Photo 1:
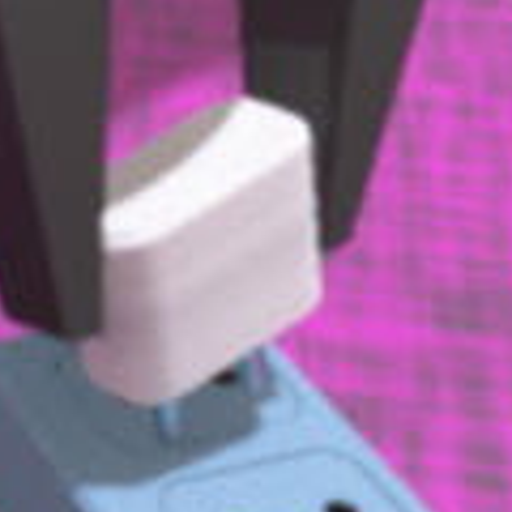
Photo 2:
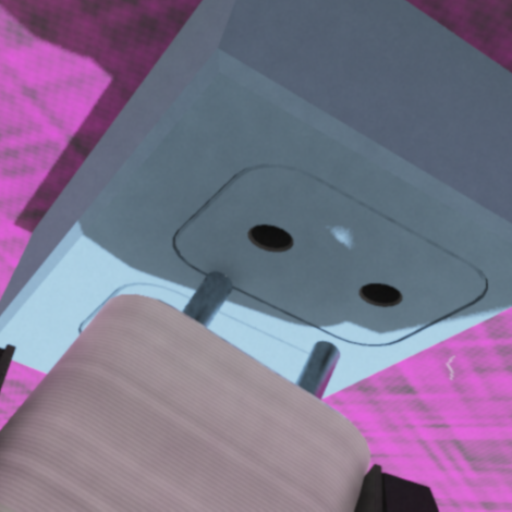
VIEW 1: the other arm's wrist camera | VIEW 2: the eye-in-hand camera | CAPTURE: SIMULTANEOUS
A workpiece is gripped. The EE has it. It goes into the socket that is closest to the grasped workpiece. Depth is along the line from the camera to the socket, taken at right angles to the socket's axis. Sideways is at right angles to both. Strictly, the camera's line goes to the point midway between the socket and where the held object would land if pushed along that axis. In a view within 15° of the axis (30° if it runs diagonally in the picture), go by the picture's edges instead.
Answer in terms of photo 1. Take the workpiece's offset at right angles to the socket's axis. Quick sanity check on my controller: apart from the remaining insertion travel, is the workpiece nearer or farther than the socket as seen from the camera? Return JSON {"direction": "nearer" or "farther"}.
{"direction": "nearer"}
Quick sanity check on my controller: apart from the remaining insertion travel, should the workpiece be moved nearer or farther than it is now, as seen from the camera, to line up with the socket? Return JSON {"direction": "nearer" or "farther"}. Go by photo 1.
{"direction": "farther"}
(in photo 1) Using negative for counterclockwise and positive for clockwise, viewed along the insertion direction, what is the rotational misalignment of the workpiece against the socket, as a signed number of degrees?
-11°
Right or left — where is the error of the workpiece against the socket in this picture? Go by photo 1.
Right
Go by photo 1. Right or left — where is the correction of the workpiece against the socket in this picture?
Left
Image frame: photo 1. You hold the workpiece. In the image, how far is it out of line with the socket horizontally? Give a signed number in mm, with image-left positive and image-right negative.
-7.5 mm
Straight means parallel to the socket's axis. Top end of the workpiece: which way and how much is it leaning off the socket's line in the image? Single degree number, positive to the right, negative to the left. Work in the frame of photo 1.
-19°
